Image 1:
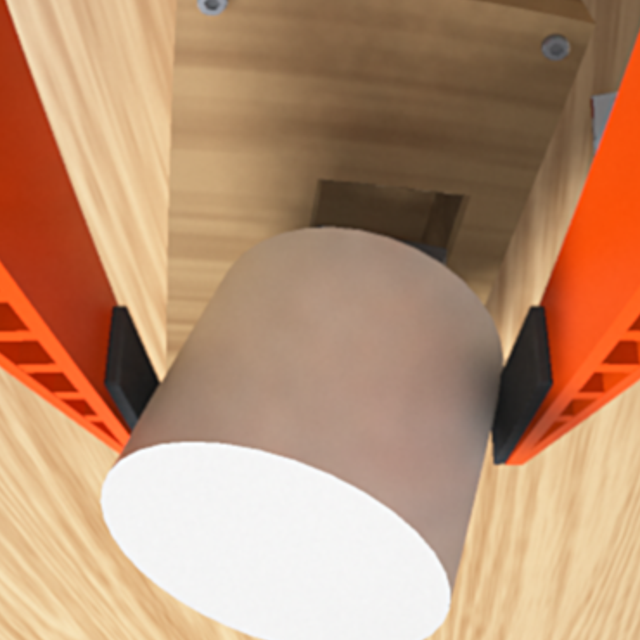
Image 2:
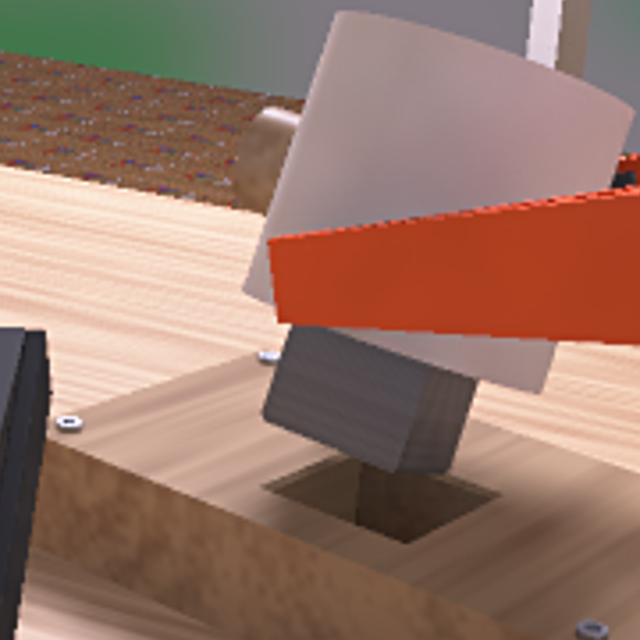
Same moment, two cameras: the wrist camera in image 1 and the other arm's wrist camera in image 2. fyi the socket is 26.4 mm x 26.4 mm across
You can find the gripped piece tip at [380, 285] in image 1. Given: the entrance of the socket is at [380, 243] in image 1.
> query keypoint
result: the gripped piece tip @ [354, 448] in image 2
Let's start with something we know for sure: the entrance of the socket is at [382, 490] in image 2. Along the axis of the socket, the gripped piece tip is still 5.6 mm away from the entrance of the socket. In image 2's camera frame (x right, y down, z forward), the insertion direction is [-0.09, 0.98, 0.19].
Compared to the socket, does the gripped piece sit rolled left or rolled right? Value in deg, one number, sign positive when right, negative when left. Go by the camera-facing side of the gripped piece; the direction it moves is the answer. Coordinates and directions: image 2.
9
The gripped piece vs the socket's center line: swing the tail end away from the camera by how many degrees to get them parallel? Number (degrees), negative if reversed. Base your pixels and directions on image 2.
-15
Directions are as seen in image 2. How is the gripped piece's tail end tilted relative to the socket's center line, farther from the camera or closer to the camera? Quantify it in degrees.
15 deg farther
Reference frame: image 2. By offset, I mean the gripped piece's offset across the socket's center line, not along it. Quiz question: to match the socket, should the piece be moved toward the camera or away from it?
Toward it
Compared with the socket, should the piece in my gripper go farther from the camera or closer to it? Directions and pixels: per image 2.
It should go closer to the camera.
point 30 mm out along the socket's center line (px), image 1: [394, 363]
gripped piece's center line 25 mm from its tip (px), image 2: [404, 300]
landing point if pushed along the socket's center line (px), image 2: [351, 480]
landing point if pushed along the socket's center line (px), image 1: [378, 264]
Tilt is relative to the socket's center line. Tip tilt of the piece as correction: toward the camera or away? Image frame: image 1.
As correction, the tip should be tilted 8° toward the camera.
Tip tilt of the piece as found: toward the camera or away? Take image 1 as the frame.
As found, the tip is tilted 8° away from the camera.
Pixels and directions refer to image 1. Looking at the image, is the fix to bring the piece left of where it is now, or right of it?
The fix is to bring it right.
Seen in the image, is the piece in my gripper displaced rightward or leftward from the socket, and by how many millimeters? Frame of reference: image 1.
Leftward, 1.0 mm
